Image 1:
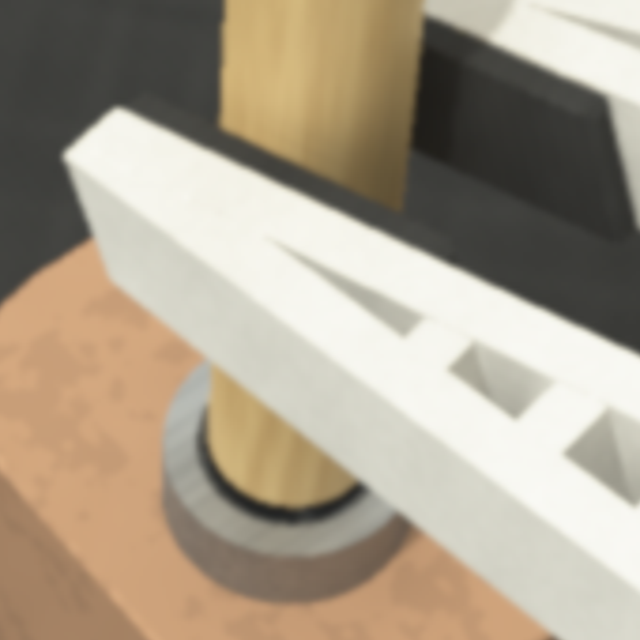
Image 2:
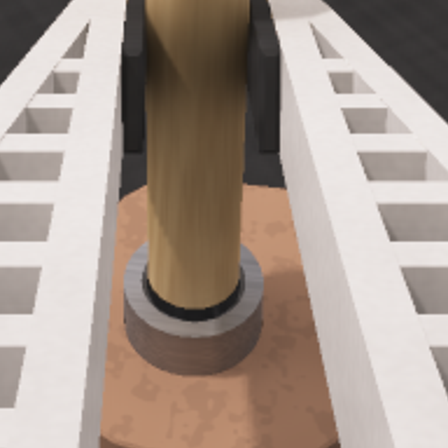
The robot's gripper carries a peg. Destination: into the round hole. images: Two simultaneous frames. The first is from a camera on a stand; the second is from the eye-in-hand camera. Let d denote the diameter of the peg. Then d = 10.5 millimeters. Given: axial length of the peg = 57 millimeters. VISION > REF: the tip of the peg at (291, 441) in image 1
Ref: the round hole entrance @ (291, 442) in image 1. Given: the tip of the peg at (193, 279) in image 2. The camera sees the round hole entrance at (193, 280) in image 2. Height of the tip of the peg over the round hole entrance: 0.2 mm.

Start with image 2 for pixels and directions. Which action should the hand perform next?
It's lined up and straight, so guide it straight in.

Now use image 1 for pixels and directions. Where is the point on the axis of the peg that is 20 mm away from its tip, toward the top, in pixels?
(304, 271)

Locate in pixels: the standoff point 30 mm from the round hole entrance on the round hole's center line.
(308, 175)

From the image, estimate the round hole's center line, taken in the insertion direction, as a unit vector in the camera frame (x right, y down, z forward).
[0.00, 0.52, 0.85]

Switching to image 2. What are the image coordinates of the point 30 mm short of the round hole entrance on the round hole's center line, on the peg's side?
(196, 74)

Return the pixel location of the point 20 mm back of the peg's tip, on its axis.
(195, 147)

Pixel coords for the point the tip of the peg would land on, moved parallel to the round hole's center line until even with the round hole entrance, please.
(193, 280)

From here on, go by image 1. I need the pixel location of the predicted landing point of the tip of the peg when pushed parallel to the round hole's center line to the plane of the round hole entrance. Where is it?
(291, 442)
